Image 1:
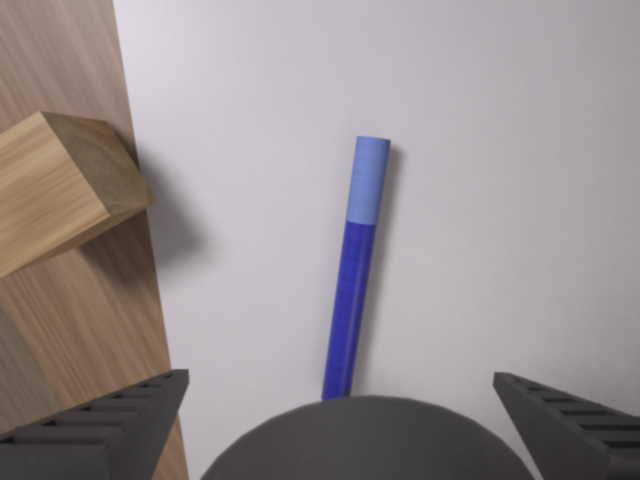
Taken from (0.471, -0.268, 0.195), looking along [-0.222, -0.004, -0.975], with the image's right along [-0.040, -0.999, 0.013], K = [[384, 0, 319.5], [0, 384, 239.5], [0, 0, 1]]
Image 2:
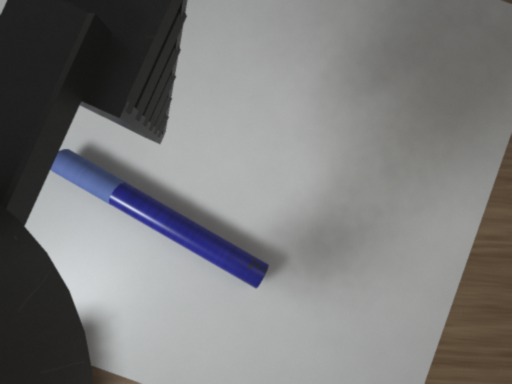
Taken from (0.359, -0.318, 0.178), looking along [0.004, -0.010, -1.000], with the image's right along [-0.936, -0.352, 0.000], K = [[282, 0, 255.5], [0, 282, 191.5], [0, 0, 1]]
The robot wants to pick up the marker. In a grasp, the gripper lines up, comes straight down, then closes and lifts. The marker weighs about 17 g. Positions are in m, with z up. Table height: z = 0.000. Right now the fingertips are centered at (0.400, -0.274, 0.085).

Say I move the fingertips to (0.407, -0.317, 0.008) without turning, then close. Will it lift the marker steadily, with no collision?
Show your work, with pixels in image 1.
Open fingertips: (319, 273) and (509, 276)
Their height above the table: 0.008 m
Way in: clear.
The fingers overlap it by 0.008 m from their tips.
Width at the pads: 0.016 m
Once gripped, the pads press on it head-on.
Weight: about 17 g
Center of mass: (353, 277), 0.002 m horizontally from the middle of where it's gripped
The pads can hold that.
Answer: Yes

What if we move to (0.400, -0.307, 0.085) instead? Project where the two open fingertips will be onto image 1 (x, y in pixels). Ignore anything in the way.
(292, 371) and (594, 374)
